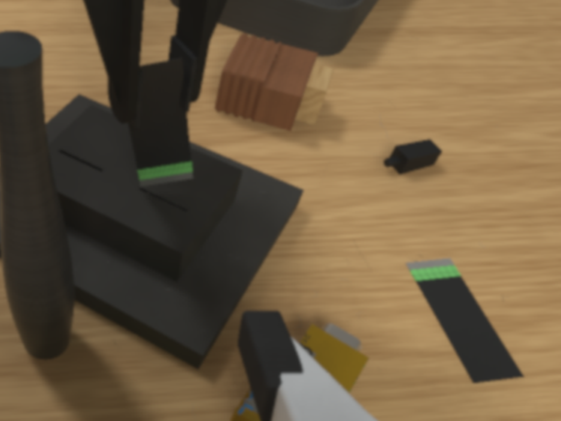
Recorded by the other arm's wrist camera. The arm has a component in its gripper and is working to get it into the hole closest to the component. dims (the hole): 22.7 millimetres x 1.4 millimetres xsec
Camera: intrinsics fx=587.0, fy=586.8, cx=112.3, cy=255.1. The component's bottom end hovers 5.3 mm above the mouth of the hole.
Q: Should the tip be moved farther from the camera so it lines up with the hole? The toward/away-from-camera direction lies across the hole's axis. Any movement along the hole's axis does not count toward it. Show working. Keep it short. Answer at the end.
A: Tip at (166, 181), hole at (163, 198)
Gap along the axis ≈ 5.3 mm
Pushed straight in, it lands at (165, 190)
Its miss has a component of 8.3 px farther from the camera
Scale that way ≈ 1.71 px/mm
Offset = 8.3 / 1.71 = 4.9 mm
=> No

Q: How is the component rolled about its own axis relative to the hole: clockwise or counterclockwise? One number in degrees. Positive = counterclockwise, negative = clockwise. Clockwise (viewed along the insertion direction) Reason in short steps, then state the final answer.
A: Across its tip, its midline runs from (141, 185) to (192, 178)
Matched to the hole, that would run from (145, 174) to (189, 189)
So it's rolled about 35° counterclockwise
=> 35

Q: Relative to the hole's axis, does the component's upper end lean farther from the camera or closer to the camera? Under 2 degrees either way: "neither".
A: Closer

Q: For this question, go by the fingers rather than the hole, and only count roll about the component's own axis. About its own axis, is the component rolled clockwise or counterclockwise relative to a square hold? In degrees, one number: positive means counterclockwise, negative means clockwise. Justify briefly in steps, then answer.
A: Across its tip, its midline runs from (141, 185) to (192, 178)
Square in the fingers, that would run from (144, 193) to (188, 170)
So it's rolled about 24° clockwise
=> -24

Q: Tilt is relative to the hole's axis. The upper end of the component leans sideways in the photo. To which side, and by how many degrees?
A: Left, 11°
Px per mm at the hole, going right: 2.4
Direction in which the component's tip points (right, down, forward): [0.17, 0.55, 0.81]
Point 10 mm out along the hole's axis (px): (165, 181)
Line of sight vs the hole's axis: 44 degrees
